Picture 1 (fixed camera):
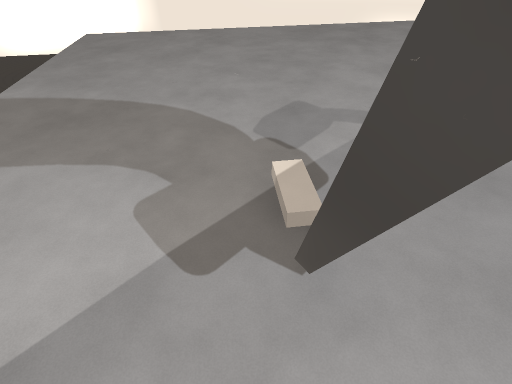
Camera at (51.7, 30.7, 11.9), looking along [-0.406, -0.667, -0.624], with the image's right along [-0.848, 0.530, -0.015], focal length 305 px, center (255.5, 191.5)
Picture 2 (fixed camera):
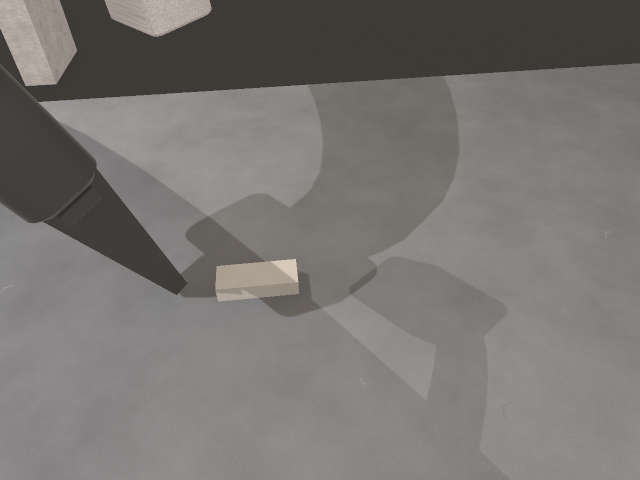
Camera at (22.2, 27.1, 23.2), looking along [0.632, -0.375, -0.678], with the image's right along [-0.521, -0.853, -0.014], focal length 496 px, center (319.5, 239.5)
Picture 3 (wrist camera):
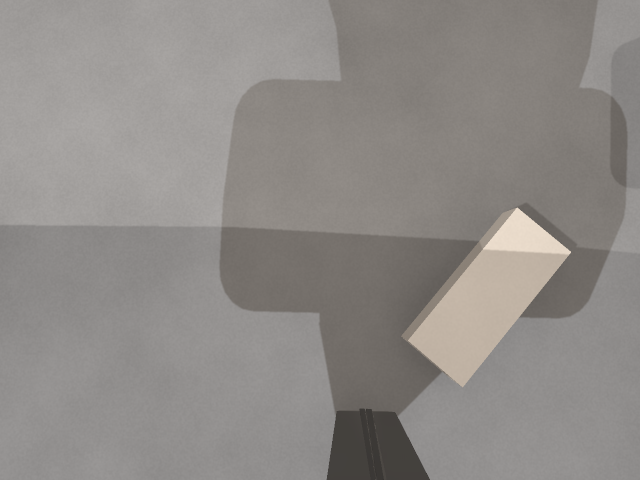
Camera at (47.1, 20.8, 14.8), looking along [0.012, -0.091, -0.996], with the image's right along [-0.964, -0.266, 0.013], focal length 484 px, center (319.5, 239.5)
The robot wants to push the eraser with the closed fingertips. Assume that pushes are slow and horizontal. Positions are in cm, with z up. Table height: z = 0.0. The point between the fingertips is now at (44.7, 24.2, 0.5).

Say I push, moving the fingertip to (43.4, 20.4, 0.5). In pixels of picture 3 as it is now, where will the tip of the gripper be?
(440, 308)

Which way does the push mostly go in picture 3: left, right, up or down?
up

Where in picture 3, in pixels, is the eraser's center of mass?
(483, 295)

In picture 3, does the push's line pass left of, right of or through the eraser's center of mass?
Left of it

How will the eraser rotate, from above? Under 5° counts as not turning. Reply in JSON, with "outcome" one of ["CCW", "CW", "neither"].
{"outcome": "CW"}

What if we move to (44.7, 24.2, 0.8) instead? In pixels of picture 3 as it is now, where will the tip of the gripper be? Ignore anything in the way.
(365, 424)

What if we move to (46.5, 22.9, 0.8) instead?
(314, 363)
